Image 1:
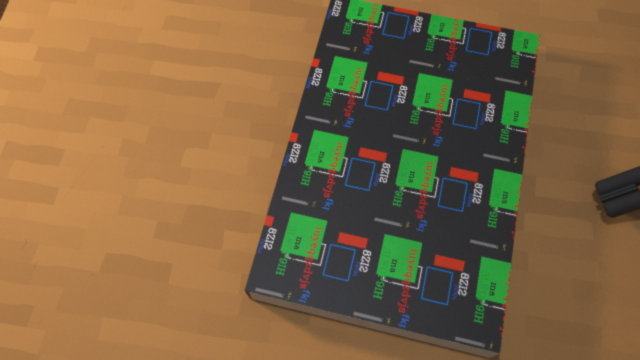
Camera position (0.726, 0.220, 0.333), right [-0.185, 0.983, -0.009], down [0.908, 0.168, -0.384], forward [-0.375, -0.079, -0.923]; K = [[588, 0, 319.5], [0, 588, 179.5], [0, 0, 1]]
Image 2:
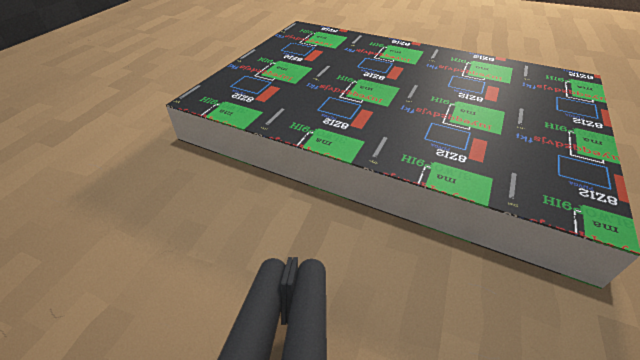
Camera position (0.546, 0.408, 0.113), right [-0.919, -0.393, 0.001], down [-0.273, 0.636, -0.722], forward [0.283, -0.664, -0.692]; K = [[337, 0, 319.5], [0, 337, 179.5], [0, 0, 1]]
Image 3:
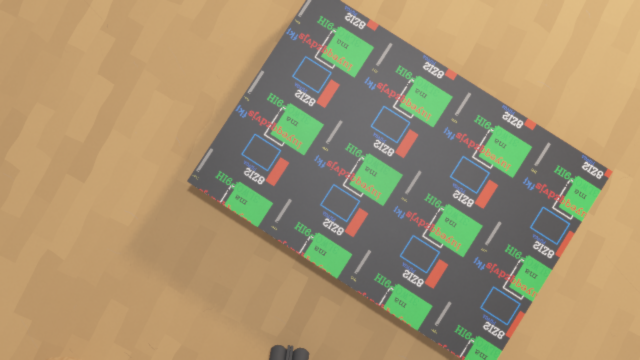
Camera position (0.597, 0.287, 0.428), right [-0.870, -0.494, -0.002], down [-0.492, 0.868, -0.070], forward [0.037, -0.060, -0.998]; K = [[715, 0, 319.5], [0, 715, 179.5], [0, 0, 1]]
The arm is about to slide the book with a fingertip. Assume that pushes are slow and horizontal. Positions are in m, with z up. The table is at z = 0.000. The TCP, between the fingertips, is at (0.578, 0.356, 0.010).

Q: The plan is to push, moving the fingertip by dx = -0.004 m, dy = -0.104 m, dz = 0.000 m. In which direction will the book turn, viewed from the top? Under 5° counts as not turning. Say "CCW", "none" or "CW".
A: none

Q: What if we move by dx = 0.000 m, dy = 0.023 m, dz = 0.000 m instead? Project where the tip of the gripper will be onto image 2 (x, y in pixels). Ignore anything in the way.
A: (257, 339)

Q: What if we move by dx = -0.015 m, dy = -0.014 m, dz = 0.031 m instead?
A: (353, 196)

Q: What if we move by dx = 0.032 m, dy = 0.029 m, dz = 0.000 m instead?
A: (157, 314)
